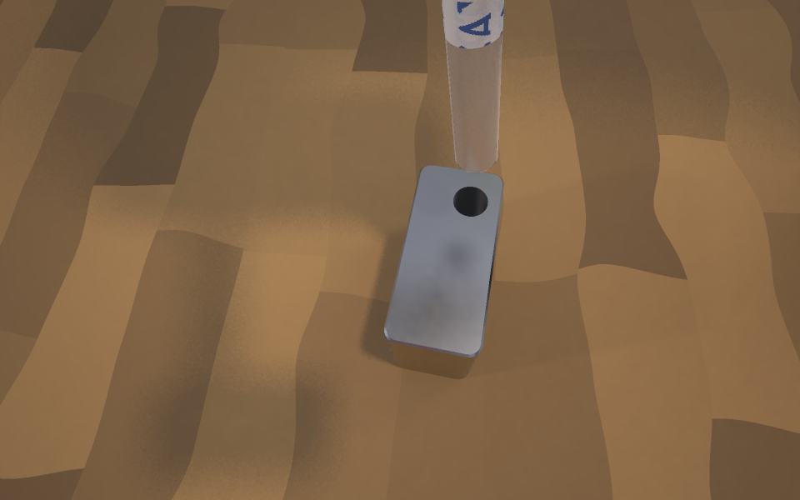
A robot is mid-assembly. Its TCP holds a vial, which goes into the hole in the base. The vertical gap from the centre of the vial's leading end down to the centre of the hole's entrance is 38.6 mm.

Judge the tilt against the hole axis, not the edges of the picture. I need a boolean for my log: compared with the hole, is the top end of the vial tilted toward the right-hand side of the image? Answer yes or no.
no
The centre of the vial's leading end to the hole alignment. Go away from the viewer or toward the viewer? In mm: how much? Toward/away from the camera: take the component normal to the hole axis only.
7.5 mm away
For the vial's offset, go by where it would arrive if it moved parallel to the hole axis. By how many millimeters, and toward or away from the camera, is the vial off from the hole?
7.5 mm toward the camera.
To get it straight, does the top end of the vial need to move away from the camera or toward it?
Toward
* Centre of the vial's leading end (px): (476, 158)
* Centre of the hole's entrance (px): (470, 201)
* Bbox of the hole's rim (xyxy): [453, 186, 488, 216]
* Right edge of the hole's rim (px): (487, 204)
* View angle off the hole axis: 31°
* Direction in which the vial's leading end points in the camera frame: [0.16, 0.49, 0.85]
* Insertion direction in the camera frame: [0.05, 0.41, 0.91]
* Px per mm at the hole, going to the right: 2.5
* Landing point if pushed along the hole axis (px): (465, 217)
